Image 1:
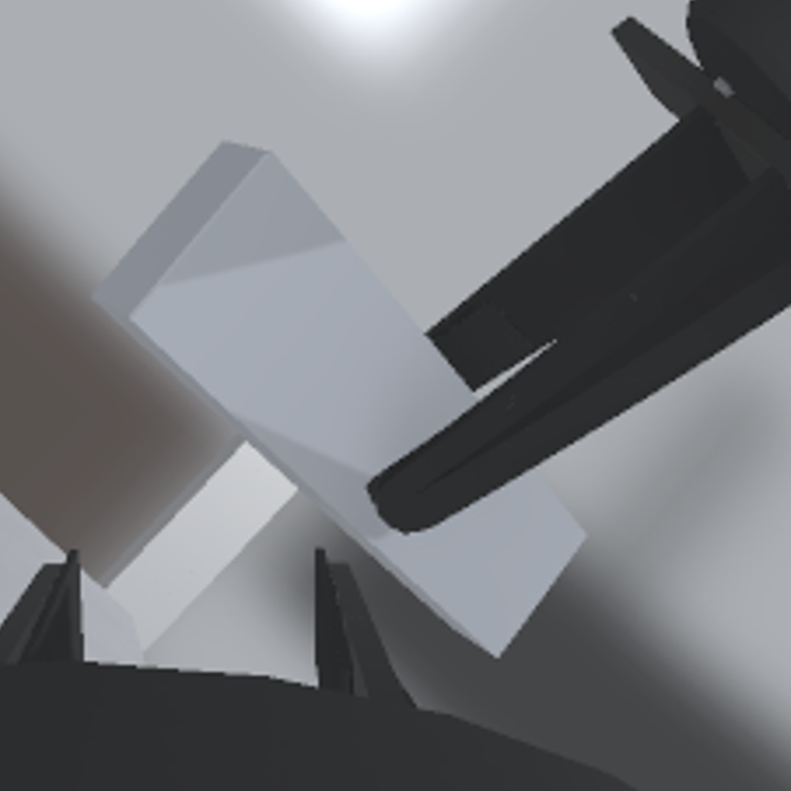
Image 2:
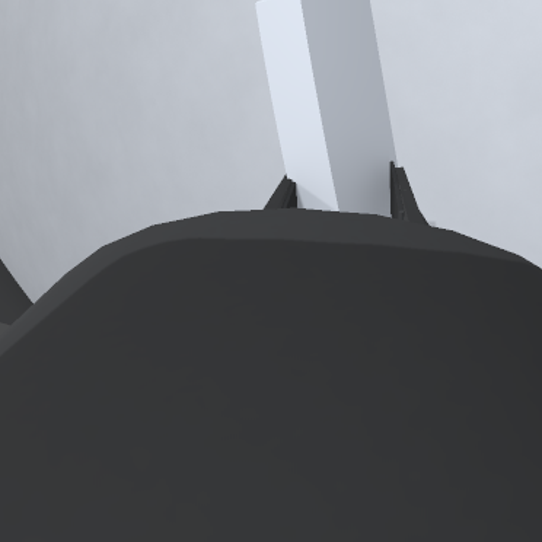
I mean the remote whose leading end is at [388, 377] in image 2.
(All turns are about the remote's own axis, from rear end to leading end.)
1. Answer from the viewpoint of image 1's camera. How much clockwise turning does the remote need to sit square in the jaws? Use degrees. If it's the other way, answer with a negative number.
30
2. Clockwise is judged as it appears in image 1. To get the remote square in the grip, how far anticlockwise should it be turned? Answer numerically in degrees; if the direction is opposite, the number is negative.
-30
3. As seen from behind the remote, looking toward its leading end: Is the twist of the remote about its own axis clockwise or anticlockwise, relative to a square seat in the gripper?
clockwise
